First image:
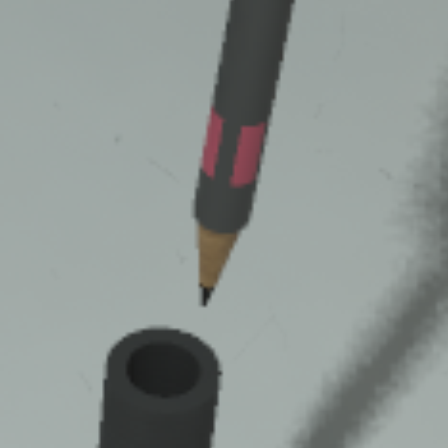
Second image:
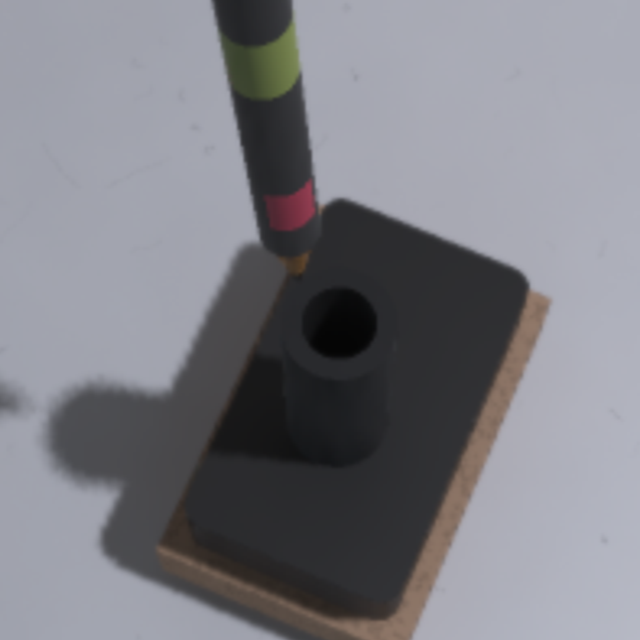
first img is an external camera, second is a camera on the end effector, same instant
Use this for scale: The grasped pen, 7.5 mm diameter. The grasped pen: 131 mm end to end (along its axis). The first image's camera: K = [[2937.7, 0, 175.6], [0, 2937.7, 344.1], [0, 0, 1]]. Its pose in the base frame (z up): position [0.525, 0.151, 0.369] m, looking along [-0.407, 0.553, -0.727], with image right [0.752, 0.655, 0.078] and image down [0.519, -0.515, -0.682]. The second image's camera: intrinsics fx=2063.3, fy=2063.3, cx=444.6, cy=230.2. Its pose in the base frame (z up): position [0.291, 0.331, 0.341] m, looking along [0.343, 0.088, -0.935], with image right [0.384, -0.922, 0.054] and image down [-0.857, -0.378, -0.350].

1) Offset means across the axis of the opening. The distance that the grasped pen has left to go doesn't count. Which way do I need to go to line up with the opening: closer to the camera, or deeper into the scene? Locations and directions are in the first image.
Closer to the camera.
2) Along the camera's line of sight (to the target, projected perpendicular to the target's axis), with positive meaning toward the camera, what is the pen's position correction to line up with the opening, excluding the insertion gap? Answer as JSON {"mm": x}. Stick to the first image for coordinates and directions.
{"mm": 4.5}
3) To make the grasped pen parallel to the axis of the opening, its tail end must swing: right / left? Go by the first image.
Left
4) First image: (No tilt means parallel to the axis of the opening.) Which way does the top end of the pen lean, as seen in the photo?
Right
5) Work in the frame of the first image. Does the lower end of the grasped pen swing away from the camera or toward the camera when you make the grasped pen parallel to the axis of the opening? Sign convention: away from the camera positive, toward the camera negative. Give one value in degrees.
+2
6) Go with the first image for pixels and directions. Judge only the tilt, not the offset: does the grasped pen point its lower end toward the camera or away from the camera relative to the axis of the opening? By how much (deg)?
Toward, 2 deg
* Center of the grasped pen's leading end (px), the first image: [204, 304]
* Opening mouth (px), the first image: [163, 369]
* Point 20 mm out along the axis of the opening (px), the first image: [175, 263]
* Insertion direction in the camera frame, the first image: [-0.08, 0.68, 0.73]
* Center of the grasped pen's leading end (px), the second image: [297, 278]
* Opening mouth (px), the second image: [339, 323]
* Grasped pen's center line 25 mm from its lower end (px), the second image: [284, 199]
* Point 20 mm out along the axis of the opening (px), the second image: [340, 272]
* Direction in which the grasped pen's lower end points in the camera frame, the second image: [-0.01, 0.39, 0.92]
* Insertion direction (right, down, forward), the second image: [-0.05, 0.35, 0.94]
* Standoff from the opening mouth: 8.5 mm
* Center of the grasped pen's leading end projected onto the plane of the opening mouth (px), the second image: [298, 299]
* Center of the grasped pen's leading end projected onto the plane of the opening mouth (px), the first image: [198, 348]
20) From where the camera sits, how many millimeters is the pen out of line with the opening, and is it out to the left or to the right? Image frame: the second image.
5.3 mm, to the left
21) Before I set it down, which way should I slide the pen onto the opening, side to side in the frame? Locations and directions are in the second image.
Right
